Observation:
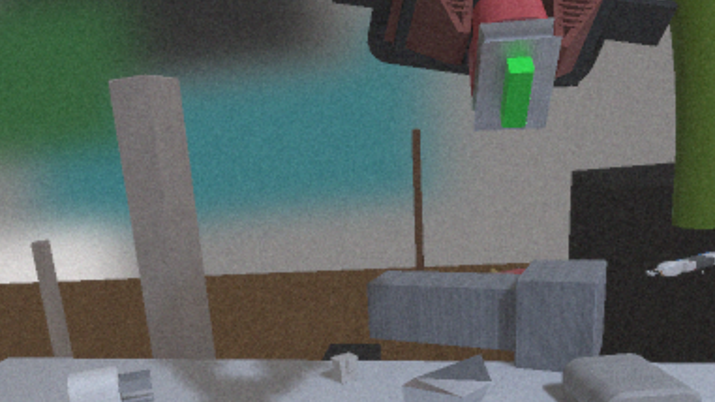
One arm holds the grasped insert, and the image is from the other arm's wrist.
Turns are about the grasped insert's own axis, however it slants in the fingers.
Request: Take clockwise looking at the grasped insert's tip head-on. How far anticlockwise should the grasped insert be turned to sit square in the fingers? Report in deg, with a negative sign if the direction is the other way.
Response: -12
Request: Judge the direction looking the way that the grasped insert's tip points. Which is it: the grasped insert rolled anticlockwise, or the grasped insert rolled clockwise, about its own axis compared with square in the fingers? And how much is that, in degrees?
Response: 12° clockwise
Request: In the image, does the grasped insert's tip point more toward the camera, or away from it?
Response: Toward
